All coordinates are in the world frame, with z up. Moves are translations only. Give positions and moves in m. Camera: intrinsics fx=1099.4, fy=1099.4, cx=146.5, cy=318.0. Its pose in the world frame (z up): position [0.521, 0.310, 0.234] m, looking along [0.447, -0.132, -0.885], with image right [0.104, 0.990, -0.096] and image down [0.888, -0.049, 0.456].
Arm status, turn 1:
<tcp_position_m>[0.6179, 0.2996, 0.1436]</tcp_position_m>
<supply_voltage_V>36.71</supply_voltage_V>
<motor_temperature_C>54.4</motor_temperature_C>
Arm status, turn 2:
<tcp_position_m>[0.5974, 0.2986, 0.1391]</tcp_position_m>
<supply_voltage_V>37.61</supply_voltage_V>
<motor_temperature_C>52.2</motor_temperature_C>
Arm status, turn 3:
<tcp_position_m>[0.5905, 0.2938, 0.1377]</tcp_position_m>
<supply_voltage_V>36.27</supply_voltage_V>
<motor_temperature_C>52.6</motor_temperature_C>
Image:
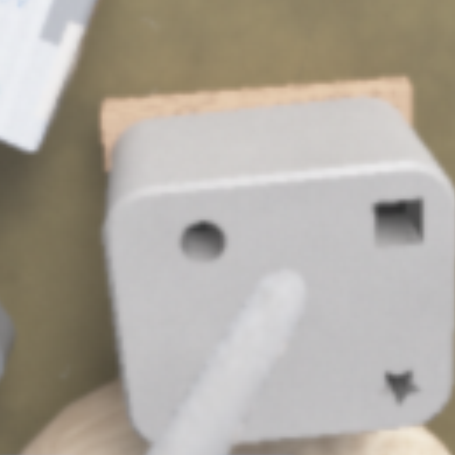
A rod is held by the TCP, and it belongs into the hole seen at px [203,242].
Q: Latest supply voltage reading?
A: 36.27 V

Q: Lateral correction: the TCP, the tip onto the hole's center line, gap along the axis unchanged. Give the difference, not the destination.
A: [0.0064, -0.0113, 0.0011]

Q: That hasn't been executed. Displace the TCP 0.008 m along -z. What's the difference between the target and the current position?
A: [0.0000, 0.0000, -0.0080]
